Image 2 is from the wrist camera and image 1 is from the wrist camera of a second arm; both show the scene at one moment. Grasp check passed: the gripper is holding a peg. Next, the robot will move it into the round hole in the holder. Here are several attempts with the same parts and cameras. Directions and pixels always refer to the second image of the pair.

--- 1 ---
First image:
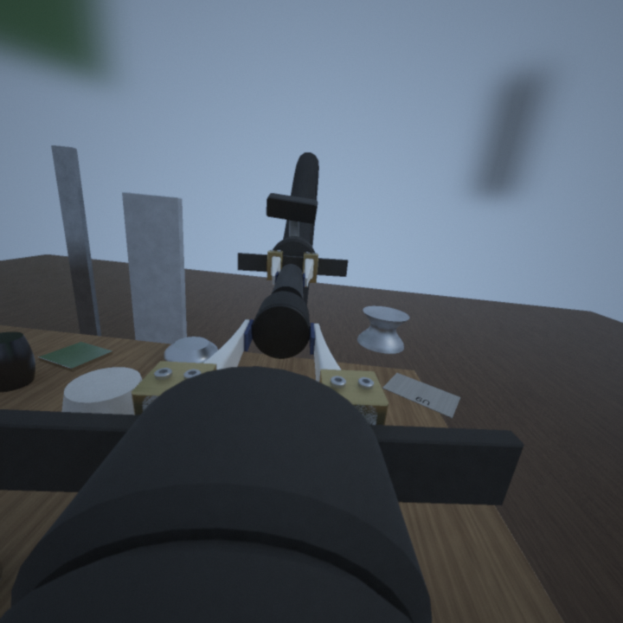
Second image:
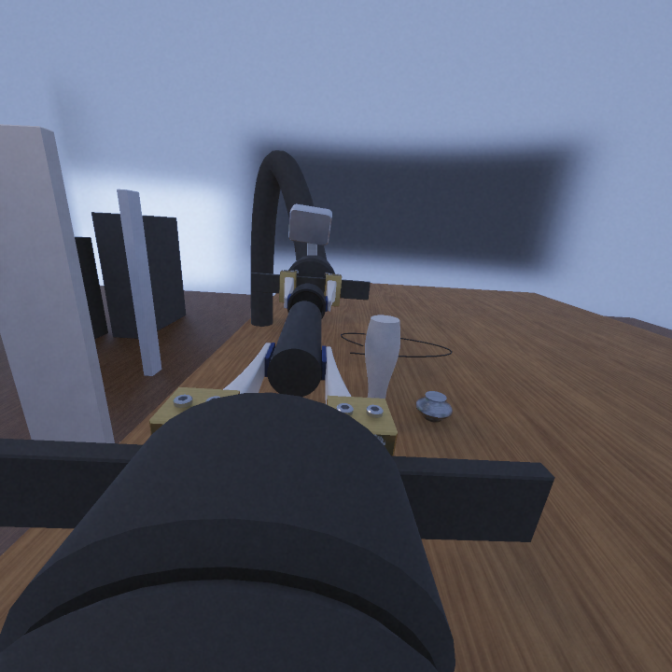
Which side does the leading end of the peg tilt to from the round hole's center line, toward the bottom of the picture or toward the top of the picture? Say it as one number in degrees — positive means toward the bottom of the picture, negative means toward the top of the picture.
0

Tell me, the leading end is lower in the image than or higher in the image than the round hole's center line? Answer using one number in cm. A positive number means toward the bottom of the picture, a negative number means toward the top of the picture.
0.00

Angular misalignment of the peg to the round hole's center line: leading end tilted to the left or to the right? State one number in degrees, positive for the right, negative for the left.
0

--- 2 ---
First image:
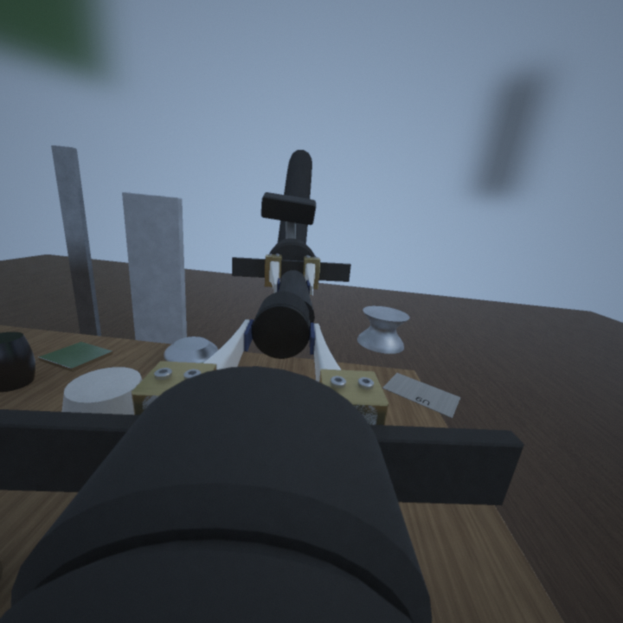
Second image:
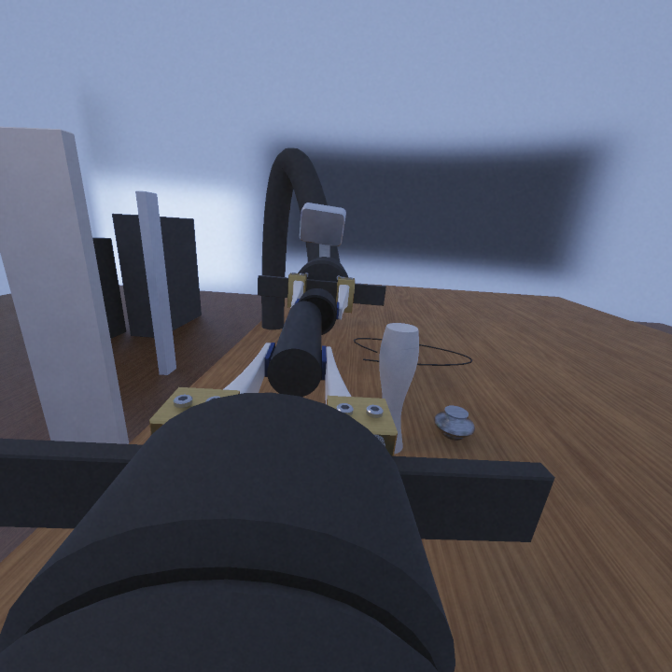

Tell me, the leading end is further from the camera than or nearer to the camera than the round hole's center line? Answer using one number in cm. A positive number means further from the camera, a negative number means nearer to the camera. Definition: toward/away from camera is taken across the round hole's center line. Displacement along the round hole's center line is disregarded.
0.28

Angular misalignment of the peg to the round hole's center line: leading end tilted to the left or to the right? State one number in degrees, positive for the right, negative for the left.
-3

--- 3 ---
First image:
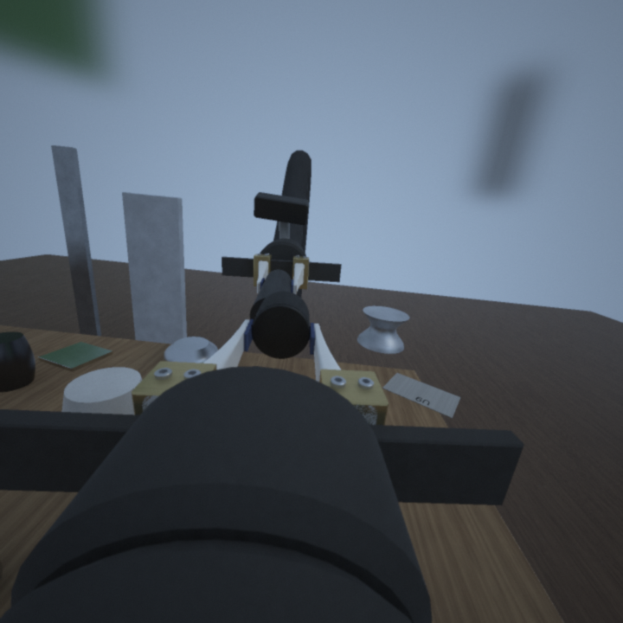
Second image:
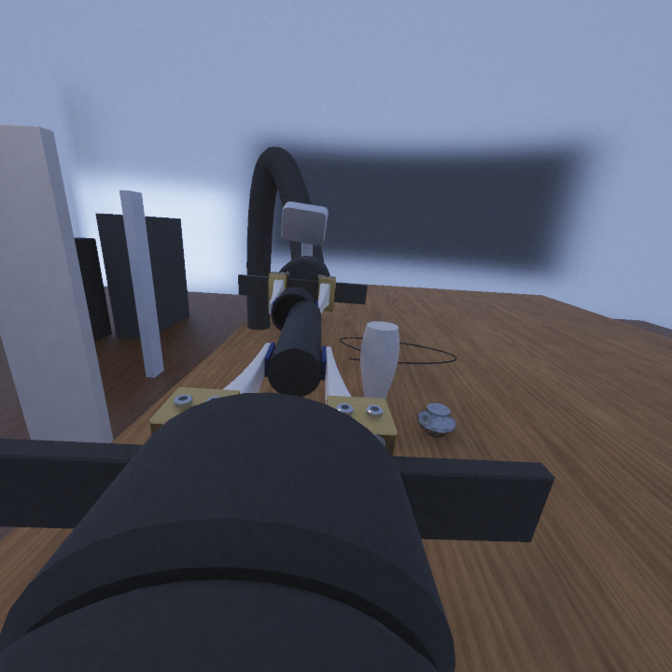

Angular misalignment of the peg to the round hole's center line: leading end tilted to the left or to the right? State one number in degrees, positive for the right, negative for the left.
-1

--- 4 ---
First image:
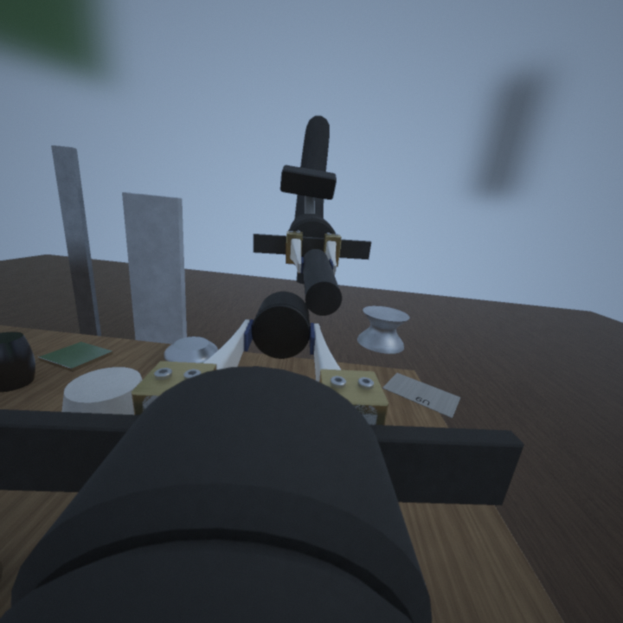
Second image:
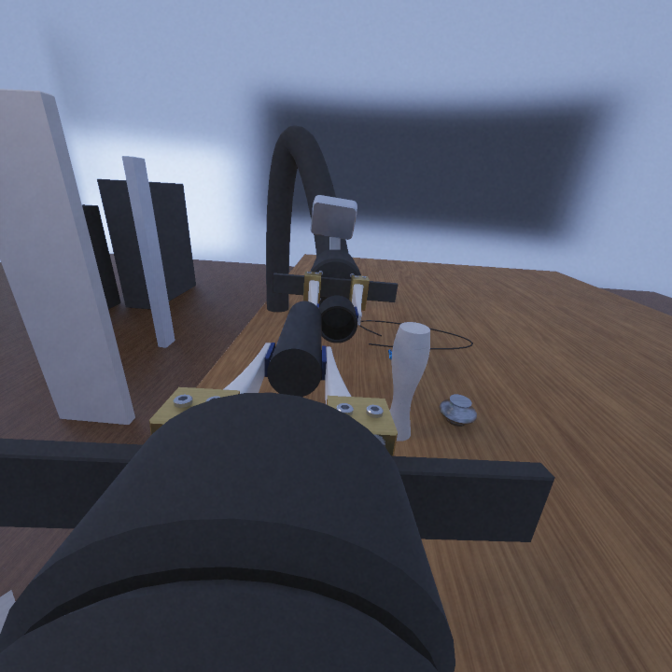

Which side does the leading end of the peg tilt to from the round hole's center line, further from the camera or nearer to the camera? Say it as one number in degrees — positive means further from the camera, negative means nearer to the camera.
6

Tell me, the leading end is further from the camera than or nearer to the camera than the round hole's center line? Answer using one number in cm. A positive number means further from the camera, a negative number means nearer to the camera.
-0.90

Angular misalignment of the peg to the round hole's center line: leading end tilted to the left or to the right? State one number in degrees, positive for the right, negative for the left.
-1

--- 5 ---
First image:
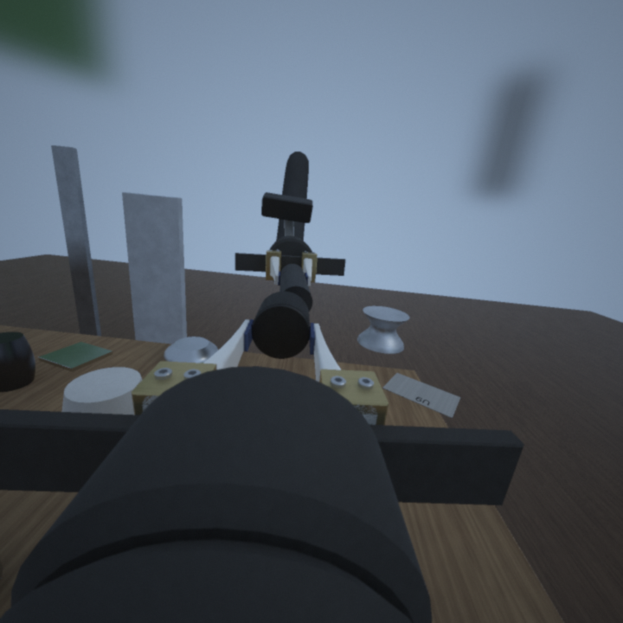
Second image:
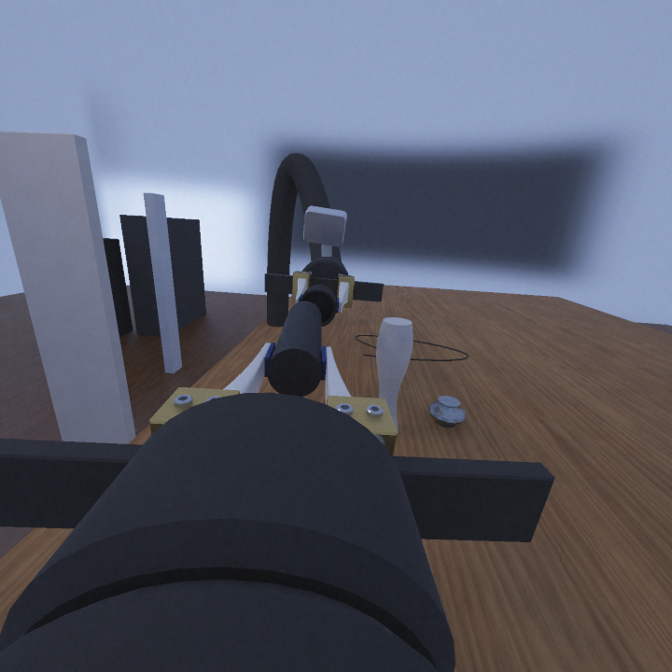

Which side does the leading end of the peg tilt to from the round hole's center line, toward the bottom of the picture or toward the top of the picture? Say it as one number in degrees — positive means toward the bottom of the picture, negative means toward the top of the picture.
0

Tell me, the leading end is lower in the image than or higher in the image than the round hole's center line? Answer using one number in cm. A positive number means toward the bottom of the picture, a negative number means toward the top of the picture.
-0.08

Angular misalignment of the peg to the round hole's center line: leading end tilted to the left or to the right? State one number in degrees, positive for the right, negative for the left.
-3
